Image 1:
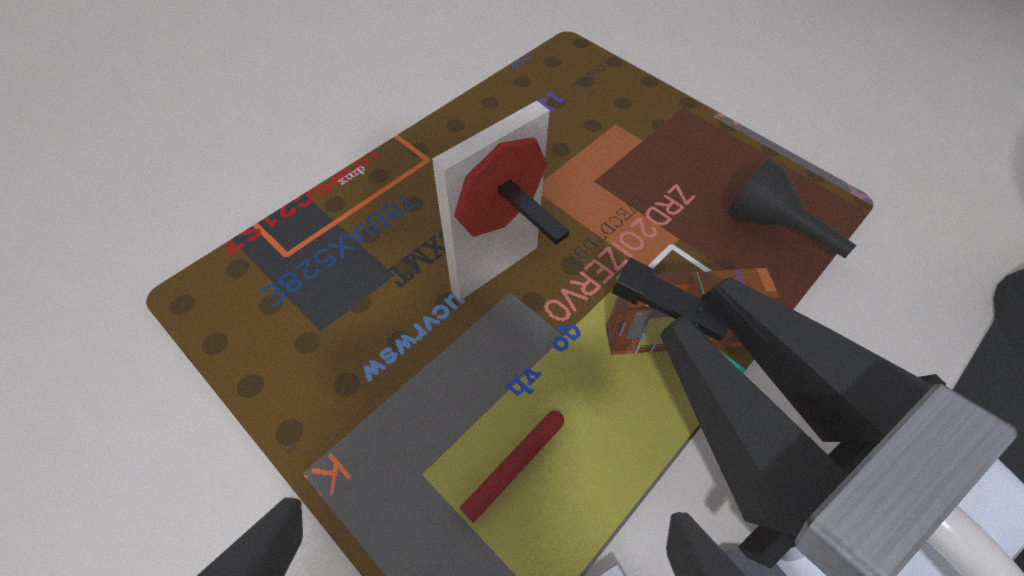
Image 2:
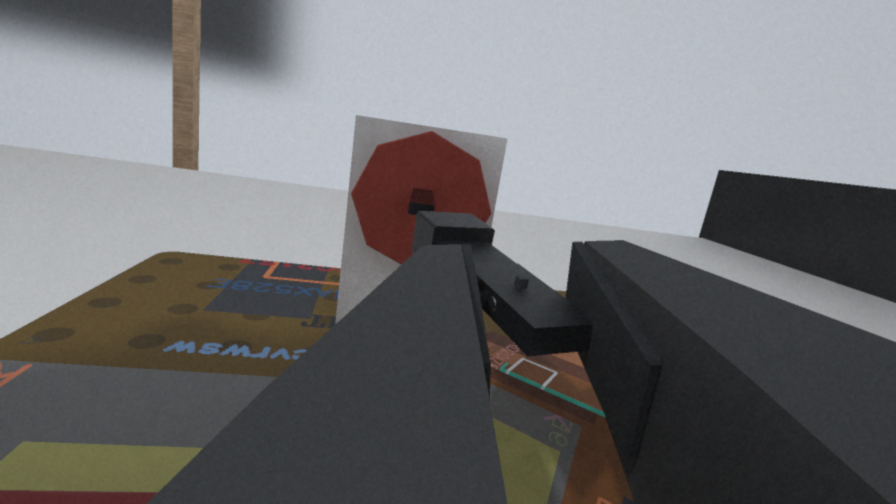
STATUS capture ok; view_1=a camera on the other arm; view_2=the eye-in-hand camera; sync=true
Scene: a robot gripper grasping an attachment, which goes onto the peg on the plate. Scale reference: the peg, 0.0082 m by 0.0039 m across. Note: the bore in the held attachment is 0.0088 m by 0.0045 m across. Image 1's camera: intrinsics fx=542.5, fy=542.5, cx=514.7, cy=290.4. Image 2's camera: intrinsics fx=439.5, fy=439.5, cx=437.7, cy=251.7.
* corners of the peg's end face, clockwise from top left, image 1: (556, 239), (569, 230), (568, 236), (555, 244)
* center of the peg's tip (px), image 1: (562, 237)
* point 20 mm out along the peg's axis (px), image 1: (593, 265)
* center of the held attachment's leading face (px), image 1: (620, 274)

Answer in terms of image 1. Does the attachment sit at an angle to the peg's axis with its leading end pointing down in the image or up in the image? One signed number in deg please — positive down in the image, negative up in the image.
15

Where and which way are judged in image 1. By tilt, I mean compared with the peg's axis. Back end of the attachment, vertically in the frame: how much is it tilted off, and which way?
15°, up
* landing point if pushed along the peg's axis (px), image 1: (571, 231)
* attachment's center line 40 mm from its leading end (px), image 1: (704, 317)
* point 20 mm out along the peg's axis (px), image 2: (420, 221)
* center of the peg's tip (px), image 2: (421, 209)

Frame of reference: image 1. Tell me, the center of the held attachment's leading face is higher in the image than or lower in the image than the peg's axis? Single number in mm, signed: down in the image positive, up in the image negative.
-5

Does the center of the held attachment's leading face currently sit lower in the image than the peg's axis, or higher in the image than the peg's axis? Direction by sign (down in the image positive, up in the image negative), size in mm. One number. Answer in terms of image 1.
-5
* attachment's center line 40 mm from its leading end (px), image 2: (529, 308)
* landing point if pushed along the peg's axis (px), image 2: (438, 212)

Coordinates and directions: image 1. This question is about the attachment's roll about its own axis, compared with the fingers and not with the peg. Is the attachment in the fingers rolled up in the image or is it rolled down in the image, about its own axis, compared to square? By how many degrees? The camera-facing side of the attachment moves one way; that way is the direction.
up, 11°

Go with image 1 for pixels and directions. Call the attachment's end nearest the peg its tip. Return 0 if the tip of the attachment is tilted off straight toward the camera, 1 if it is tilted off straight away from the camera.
0

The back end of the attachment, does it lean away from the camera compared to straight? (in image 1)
Yes
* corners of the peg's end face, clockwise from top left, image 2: (409, 201), (435, 205), (433, 217), (407, 214)
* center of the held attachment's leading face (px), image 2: (442, 232)

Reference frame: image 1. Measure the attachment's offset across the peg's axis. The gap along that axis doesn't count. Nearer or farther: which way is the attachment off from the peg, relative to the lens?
Farther

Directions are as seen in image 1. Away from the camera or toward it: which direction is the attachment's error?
Away from the camera.
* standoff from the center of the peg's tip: 31 mm
